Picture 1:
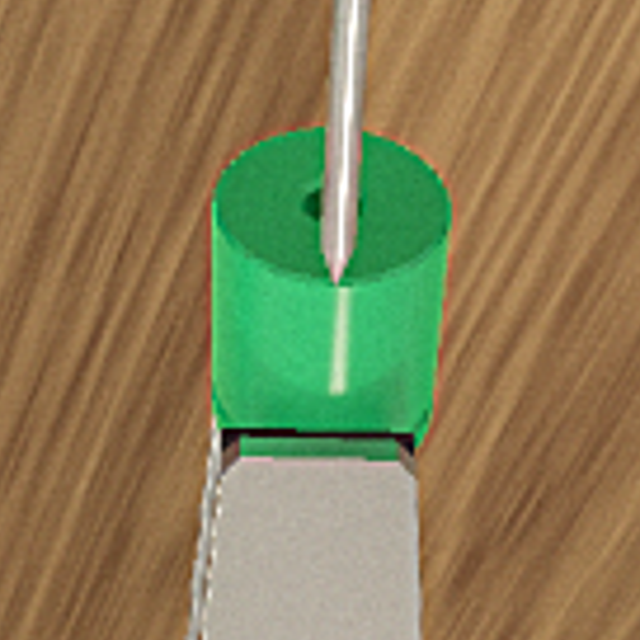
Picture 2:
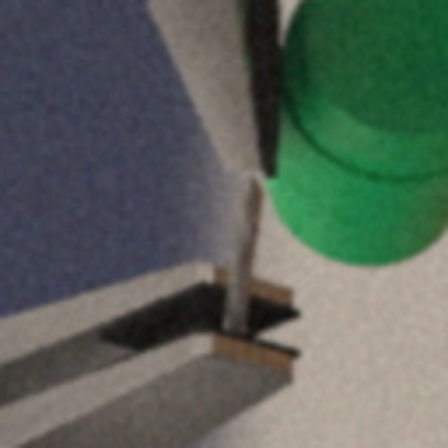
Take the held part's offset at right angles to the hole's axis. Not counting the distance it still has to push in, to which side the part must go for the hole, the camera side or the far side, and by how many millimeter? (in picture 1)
To the far side, 11 mm.
